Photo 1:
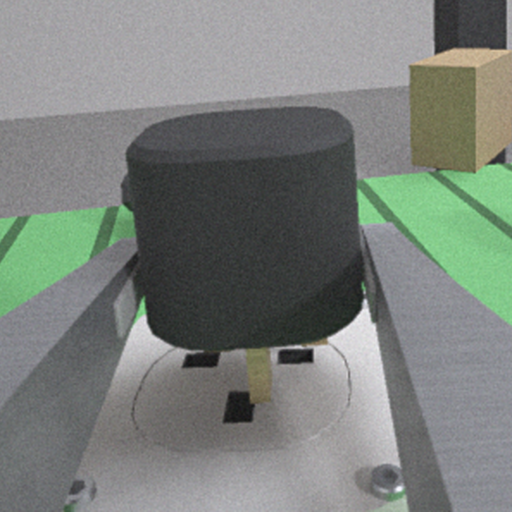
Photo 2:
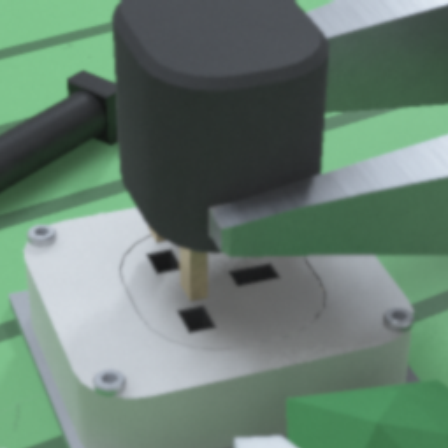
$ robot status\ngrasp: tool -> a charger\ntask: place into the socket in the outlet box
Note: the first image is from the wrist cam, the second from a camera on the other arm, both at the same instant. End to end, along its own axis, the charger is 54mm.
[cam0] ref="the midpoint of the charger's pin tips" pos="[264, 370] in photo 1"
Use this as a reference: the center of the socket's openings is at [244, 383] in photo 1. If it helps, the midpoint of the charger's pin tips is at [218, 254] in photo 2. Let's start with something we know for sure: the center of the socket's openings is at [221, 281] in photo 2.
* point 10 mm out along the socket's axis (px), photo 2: [222, 242]
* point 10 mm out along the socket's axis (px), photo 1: [240, 342]
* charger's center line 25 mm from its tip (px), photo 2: [218, 154]
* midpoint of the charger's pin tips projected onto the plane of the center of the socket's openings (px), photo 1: [265, 385]
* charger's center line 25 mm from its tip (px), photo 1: [254, 262]
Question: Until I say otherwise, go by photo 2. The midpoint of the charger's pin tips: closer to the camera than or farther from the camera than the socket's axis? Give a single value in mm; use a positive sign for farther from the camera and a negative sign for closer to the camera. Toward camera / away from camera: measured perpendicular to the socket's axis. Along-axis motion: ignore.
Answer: 5
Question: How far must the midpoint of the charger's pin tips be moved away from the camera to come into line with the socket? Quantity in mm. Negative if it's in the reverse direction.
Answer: -5
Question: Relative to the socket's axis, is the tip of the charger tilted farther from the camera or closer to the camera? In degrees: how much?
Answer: 1.2 degrees farther
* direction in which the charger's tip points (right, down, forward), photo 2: [-0.02, 0.73, 0.68]
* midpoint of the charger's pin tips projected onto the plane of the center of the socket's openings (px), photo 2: [218, 268]
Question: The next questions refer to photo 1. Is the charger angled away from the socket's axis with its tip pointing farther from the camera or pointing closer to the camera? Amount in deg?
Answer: 0.6 degrees closer
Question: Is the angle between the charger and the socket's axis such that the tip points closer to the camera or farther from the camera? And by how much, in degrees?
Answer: 0.6 degrees closer
